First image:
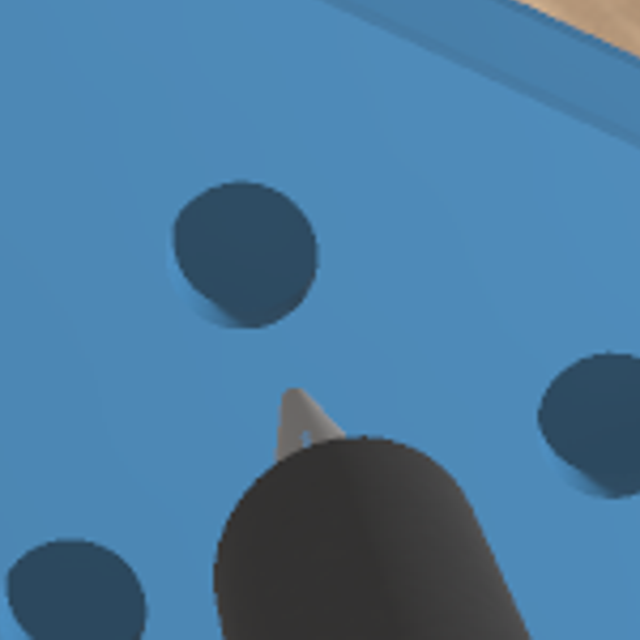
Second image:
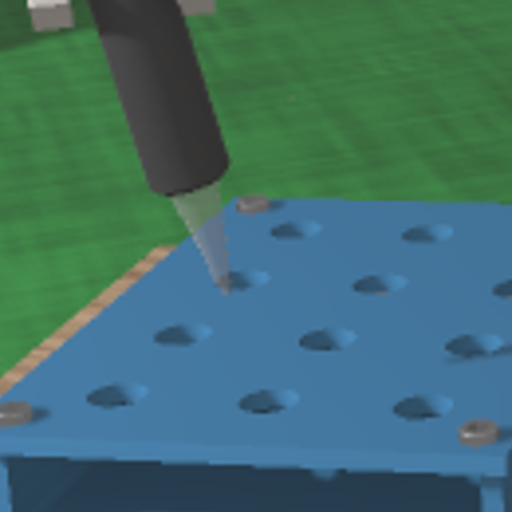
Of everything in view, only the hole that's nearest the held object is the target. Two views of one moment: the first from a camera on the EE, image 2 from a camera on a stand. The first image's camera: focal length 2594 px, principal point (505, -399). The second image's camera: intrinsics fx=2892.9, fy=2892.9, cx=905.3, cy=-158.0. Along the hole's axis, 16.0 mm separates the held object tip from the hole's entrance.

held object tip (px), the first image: (295, 401)
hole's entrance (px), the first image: (242, 256)
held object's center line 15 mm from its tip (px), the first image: (337, 531)
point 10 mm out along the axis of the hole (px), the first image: (222, 323)
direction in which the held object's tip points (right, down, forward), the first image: [-0.20, -0.08, 0.98]
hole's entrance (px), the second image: (268, 400)
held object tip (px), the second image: (228, 293)
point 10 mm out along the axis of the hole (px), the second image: (263, 334)
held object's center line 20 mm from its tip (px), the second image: (186, 165)
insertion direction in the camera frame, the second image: [0.03, 0.98, 0.21]
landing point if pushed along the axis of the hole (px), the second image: (237, 400)
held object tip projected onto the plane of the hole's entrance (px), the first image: (318, 285)
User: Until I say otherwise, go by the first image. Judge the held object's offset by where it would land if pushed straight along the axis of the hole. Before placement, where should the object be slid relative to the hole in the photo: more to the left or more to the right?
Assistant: It should be slid more to the left.
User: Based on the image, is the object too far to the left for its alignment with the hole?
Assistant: No
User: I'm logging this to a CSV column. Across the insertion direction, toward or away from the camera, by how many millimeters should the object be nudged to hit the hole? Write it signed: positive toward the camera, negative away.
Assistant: 1
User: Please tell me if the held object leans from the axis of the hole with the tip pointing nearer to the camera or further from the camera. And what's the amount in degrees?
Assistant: 4° further
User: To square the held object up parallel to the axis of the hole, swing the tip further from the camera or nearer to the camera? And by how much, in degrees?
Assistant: 4° nearer
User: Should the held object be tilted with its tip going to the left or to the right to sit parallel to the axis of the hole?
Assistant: right
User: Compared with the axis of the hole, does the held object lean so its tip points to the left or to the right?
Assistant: left
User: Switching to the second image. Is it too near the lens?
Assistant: No
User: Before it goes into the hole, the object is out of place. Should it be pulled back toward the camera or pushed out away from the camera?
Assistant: Pulled back
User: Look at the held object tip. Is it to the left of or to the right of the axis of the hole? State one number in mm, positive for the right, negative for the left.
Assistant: -4
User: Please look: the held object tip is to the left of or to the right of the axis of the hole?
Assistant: left
